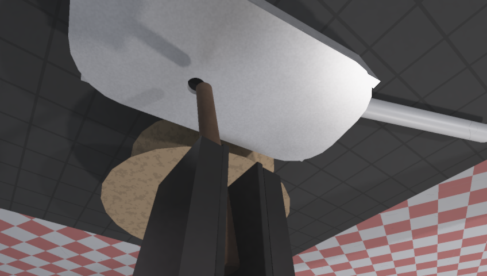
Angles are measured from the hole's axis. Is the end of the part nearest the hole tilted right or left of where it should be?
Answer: left

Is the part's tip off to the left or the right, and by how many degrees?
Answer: The left, 9.6°

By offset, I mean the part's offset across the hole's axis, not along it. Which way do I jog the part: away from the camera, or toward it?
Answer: away

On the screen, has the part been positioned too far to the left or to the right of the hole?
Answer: It has been positioned too far to the right.

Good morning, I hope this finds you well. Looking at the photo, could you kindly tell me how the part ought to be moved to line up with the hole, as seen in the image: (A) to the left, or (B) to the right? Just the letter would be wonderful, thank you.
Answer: A
